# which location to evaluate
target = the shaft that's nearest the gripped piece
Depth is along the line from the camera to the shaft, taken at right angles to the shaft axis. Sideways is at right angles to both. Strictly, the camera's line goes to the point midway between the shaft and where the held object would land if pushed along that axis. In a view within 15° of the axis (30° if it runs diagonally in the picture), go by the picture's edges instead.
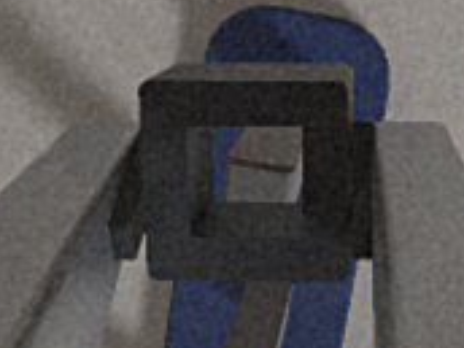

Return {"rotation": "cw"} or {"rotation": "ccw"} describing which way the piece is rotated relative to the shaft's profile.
{"rotation": "ccw"}

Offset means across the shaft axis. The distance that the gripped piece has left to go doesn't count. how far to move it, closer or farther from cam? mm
farther, 7 mm

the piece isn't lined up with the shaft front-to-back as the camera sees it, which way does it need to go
back, away from the camera
